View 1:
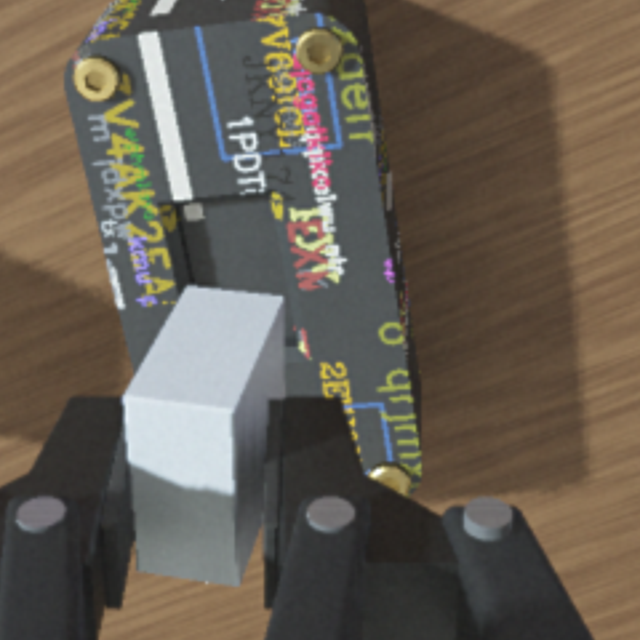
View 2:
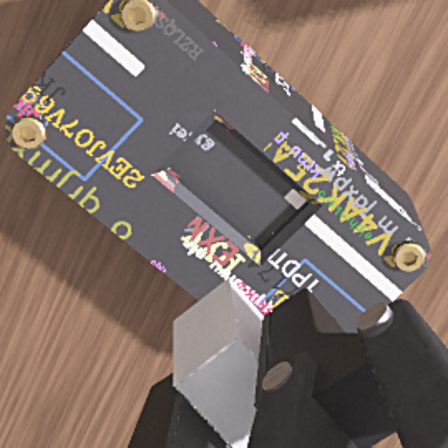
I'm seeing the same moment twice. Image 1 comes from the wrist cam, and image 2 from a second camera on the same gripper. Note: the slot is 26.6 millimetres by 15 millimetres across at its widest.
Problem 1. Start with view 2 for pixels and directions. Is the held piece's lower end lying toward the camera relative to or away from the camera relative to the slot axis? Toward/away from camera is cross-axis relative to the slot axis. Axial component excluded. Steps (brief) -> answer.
View 2: leading end at [245, 347], slot at [238, 190]
View 1: leading end at [238, 373], slot at [235, 283]
Let g be the gap along the axis, d the offset away from view 2's camera, and s the offset to the right in view 2
s ≈ 2.7 mm
In view 2 it looks 26.2 mm out along the axis: 0.37 g + 0.93 d - 0.02 s = 26.2
In view 1 it looks 10.4 mm out along the axis: 0.51 g - 0.77 d - 0.39 s = 10.4
Solving: g = 40.7 mm, d = 12.1 mm
So: away

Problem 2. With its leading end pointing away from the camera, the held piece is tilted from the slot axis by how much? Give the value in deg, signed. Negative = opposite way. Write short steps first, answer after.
Leading end at [245, 347]
20 mm back along its center line: [255, 407]
If it were straight, that would be at [242, 418]
The difference has a component of 11.3 px toward the camera
At about 5.78 px/mm, that's 11.3 / 5.78 = 2.0 mm
Its rear end leans asin(2.0 / 20) = 6° that way, so its leading end points away from the camera
So: 6

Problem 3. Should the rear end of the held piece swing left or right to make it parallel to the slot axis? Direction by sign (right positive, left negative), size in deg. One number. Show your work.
Leading end at [245, 347]
20 mm back along its center line: [255, 407]
If it were straight, that would be at [242, 418]
The difference has a component of 12.0 px right
At about 6.77 px/mm, that's 12.0 / 6.77 = 1.8 mm
Its rear end leans asin(1.8 / 20) = 5° that way, so its leading end points left
So: -5

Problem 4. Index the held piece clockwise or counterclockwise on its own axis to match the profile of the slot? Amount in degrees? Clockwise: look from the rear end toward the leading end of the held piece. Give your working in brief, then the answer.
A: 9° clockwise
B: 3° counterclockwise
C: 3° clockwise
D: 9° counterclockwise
Across its leading end, its midline runs from [217, 368] to [272, 326]
Matched to the slot, that would run from [221, 372] to [268, 322]
So it's rolled about 9° clockwise
So: D
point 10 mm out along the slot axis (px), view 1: [226, 317]
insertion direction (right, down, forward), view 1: [0.08, -0.39, 0.92]
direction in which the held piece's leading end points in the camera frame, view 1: [0.21, -0.40, 0.89]
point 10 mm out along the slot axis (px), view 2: [236, 209]
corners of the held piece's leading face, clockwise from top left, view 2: [173, 320], [229, 276], [314, 373], [260, 415]
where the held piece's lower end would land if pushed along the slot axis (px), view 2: [248, 244]
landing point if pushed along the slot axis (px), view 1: [272, 221]

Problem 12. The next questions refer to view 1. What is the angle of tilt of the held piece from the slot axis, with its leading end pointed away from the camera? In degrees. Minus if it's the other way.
-3

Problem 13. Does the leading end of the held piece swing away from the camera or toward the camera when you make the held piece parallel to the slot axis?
away
